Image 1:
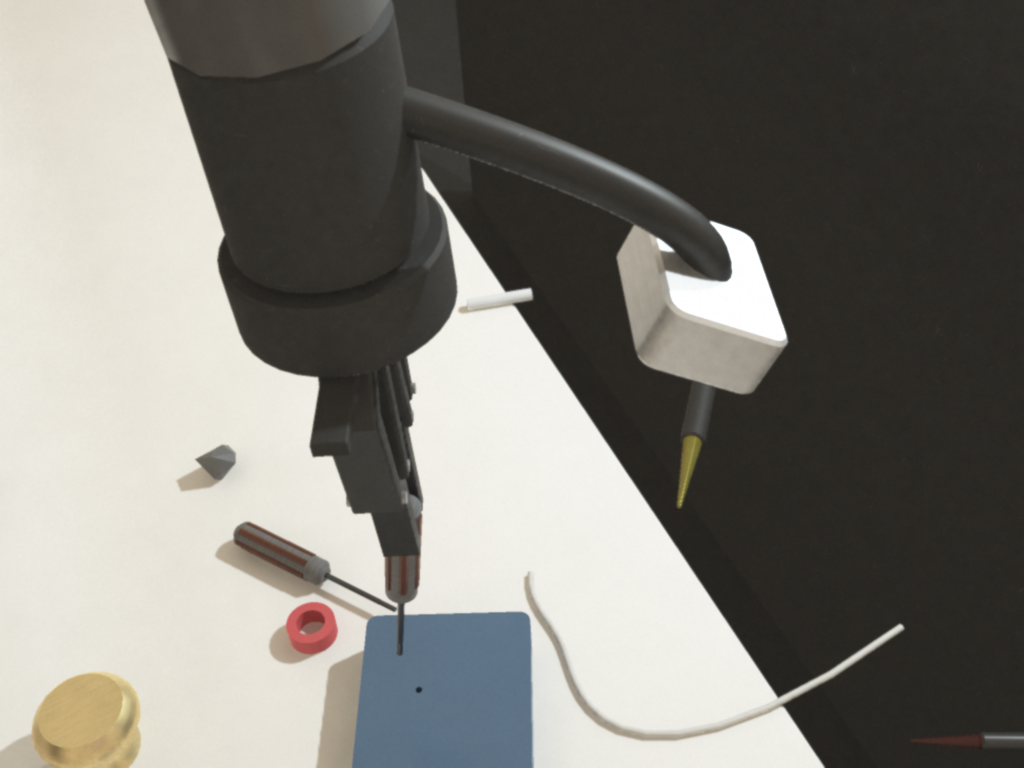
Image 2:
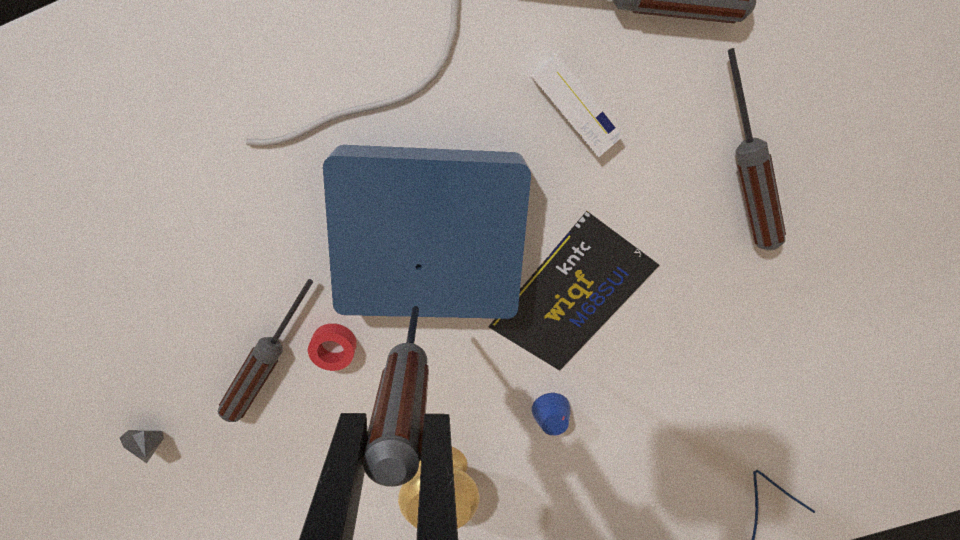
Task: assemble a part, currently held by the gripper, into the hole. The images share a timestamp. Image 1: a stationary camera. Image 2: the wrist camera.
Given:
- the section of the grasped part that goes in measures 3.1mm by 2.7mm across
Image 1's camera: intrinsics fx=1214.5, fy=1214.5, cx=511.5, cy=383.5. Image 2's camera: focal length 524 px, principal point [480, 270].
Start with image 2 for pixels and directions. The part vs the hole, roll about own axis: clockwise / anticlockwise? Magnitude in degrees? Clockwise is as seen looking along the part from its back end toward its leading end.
Can't tell exactly from this view: probably between 15° clockwise and 22° anticlockwise. A closer look or another angle would help.
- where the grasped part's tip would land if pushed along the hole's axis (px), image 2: [419, 277]

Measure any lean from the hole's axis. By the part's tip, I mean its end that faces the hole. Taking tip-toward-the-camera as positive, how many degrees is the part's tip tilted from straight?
-7 degrees
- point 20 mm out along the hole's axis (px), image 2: [416, 285]
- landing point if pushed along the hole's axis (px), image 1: [407, 690]
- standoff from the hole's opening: 3.2 cm
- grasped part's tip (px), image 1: [399, 653]
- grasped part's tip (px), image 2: [415, 308]
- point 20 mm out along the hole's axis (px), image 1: [414, 666]
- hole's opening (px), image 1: [418, 689]
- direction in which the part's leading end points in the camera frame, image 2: [-0.06, -0.31, 0.95]
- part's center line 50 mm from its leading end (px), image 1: [401, 587]
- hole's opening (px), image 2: [418, 267]

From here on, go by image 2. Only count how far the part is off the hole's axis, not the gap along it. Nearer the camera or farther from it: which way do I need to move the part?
Nearer the camera.

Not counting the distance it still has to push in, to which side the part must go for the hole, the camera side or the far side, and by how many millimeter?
To the camera side, 5 mm.
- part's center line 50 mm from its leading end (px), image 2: [407, 363]

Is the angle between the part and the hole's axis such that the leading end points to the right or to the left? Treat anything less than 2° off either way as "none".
none
